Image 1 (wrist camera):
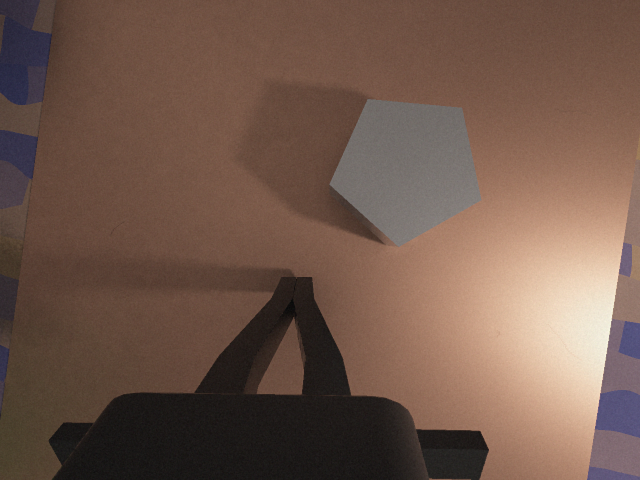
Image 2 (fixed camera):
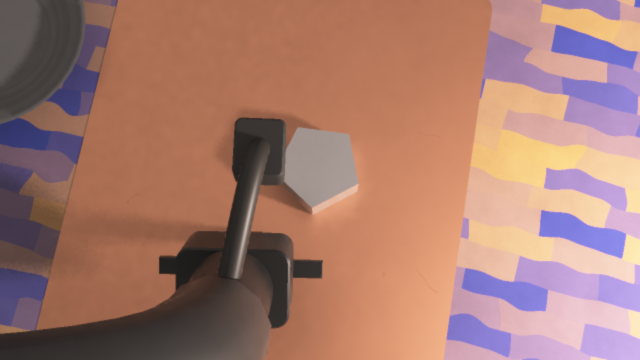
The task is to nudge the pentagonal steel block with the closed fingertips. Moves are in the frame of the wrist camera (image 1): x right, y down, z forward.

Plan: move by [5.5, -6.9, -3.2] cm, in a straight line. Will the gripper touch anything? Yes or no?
Yes

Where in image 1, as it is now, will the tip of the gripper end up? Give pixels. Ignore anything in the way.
[421, 136]

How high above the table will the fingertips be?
3.5 cm

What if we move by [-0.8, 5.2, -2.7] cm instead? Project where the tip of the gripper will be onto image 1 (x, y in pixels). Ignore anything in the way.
[275, 414]
